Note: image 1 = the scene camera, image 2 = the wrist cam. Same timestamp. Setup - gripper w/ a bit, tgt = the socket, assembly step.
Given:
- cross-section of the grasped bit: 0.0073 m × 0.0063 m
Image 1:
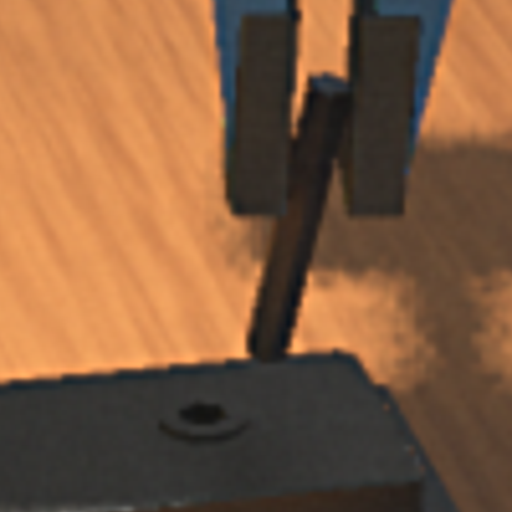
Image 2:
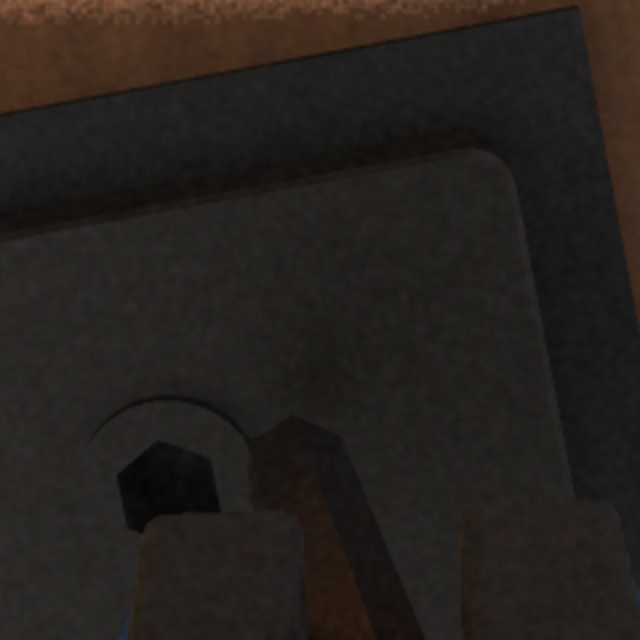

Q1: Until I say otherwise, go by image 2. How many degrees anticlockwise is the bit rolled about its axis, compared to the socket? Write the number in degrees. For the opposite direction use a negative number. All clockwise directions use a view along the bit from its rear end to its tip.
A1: -9
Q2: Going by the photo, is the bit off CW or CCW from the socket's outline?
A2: It's off 9° CW.
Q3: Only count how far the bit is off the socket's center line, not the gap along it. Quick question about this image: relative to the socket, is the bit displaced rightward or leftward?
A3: It's displaced rightward.
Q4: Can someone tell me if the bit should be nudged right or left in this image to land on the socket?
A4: It should be nudged left.
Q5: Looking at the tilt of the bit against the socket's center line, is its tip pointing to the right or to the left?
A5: left
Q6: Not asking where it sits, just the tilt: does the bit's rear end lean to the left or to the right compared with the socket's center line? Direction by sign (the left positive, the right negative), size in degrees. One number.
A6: -12
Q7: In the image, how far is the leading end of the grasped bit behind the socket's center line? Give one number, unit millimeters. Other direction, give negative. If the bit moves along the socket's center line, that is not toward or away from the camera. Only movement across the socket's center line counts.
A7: -7.1
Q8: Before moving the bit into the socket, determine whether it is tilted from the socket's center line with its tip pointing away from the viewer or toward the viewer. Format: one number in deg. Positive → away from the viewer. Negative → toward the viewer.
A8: -2
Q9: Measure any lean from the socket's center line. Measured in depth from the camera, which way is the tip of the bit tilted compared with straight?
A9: Toward the camera
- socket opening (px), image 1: (203,414)
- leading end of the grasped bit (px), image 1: (265,352)
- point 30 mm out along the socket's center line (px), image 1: (202,229)
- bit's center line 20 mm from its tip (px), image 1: (293,238)
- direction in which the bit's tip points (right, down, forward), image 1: [-0.24, 0.79, 0.56]
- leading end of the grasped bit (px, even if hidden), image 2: (294,463)
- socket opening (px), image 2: (168,493)
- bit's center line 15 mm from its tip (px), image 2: (327,557)
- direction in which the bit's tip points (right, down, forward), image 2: [-0.15, -0.17, 0.97]
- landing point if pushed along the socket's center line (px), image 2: (300,431)
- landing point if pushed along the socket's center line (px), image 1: (265,399)
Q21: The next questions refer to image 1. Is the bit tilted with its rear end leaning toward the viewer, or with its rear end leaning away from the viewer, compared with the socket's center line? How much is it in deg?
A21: 5 deg toward
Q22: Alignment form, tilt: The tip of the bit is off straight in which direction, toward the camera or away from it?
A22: The tip is off straight by 5° away from the camera.
